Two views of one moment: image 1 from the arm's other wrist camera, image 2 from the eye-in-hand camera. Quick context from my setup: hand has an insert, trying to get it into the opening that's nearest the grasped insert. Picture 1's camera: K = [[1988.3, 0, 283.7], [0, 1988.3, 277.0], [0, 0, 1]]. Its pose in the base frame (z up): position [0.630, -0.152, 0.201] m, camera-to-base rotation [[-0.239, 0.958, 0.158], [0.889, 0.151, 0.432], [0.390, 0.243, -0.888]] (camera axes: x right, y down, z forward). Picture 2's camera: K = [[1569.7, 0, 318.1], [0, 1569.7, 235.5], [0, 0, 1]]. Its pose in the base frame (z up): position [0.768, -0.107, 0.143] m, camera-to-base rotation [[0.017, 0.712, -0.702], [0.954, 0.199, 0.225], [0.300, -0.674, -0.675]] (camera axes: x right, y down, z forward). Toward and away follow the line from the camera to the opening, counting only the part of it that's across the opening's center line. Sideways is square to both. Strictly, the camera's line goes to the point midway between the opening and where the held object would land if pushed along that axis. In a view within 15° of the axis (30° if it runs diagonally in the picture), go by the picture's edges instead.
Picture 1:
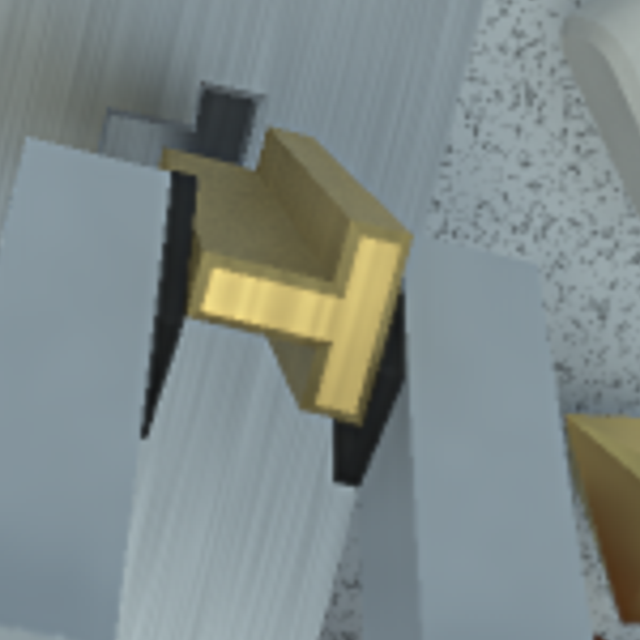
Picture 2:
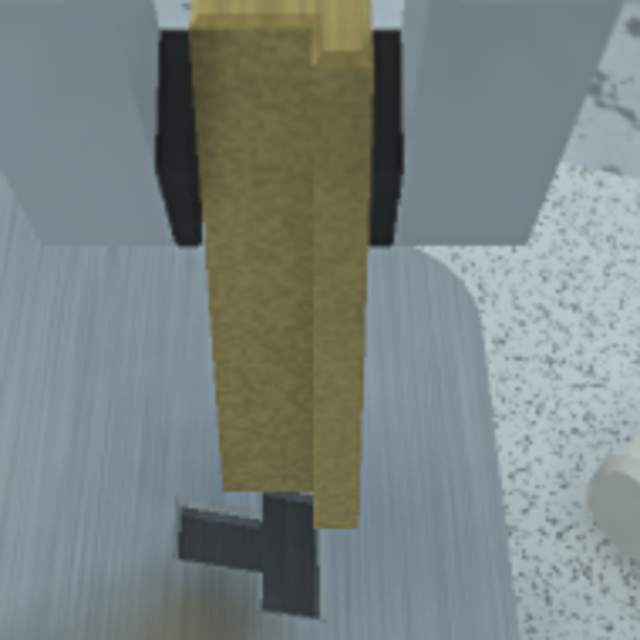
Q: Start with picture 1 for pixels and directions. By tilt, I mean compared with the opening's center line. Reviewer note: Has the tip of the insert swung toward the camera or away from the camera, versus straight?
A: The tip has swung 17° away from the camera.

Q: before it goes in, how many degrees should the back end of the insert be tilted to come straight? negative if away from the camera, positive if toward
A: -17°

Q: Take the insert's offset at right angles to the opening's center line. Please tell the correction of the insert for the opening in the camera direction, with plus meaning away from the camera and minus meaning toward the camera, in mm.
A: -1 mm

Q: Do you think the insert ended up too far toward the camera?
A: No
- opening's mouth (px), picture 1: (175, 161)
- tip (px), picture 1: (225, 186)
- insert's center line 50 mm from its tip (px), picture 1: (268, 265)
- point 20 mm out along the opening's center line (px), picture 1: (238, 196)
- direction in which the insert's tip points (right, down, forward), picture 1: [-0.11, -0.18, 0.98]
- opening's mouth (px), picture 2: (251, 539)
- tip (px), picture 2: (290, 476)
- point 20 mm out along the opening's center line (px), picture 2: (298, 445)
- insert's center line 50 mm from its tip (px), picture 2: (284, 165)
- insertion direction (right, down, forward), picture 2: [-0.30, 0.67, 0.68]
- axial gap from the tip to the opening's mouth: 14 mm
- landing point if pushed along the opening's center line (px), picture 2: (258, 540)
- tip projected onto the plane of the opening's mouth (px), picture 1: (182, 162)

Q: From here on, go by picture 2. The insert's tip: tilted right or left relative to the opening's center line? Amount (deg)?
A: right, 16 deg

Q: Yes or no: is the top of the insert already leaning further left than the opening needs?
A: yes

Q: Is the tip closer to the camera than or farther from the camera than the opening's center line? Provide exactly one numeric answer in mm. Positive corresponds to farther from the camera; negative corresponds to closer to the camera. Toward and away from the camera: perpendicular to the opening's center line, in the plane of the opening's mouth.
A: 0
